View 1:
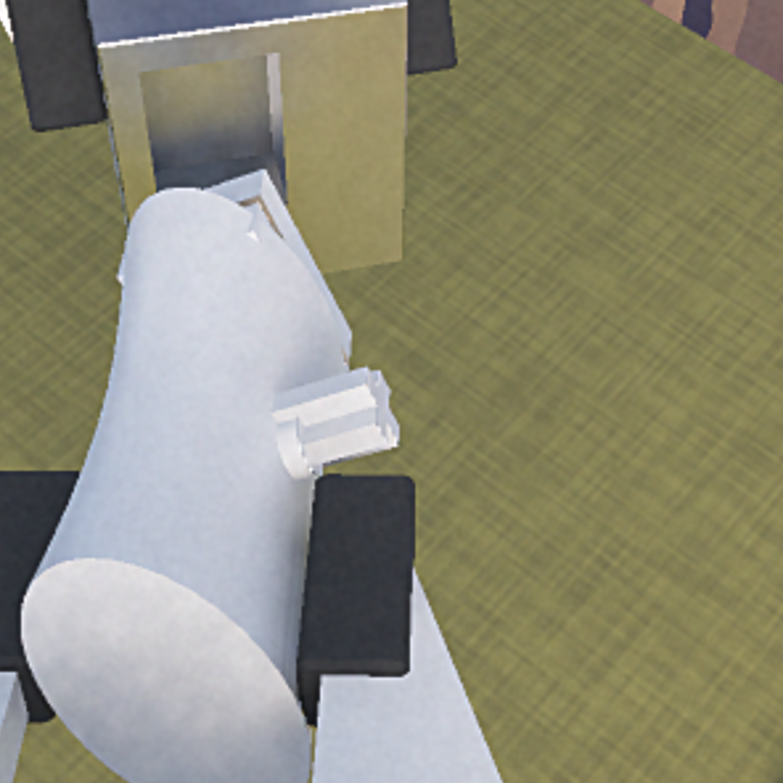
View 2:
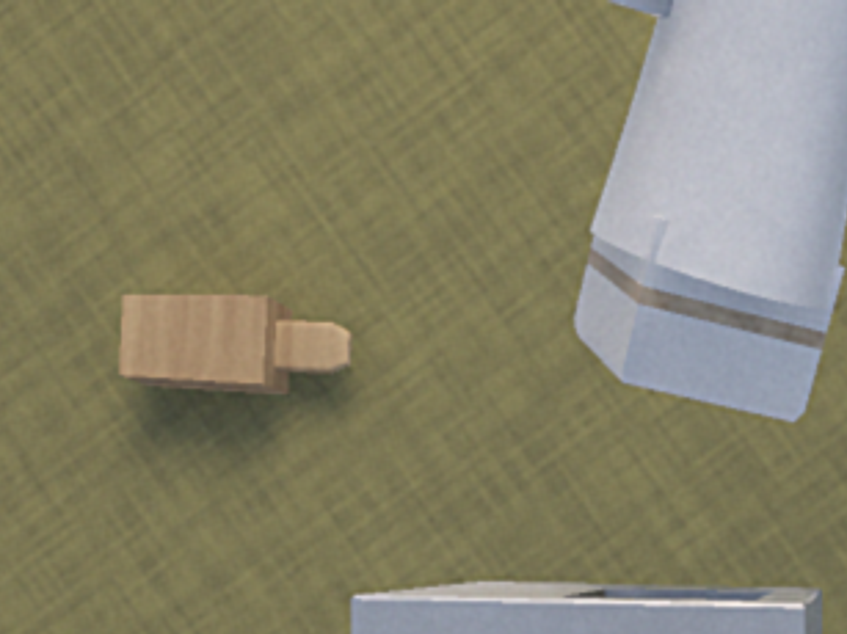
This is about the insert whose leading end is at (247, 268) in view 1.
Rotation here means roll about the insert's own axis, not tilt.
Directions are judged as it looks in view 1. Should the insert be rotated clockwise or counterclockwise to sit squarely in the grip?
clockwise

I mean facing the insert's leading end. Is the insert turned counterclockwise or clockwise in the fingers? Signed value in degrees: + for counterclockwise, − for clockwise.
-22

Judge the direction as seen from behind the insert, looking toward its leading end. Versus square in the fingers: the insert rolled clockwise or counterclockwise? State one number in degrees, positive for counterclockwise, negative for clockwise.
22
